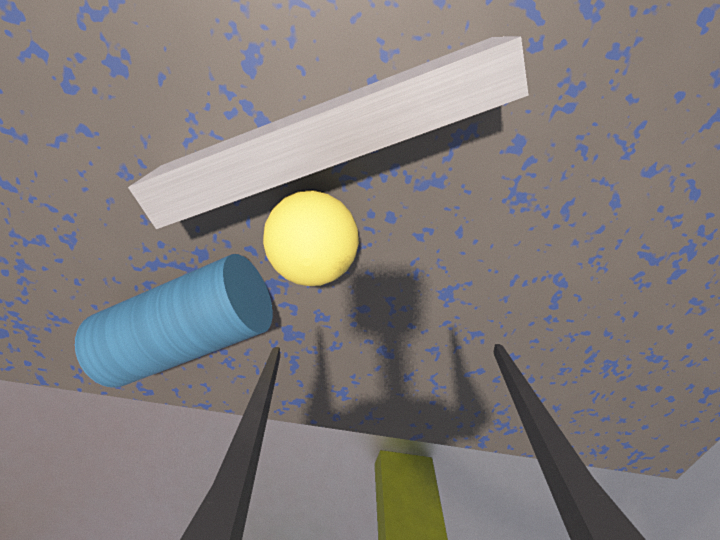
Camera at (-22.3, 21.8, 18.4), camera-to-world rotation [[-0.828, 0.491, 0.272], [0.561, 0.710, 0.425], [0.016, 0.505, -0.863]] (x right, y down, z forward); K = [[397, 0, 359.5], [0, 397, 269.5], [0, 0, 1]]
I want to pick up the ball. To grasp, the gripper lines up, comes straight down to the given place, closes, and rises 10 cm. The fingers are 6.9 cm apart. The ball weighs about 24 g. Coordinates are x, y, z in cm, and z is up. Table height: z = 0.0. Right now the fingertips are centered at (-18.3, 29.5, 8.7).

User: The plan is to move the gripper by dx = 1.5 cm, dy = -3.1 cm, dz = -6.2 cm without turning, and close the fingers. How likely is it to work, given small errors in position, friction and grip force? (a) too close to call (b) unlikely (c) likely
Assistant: a
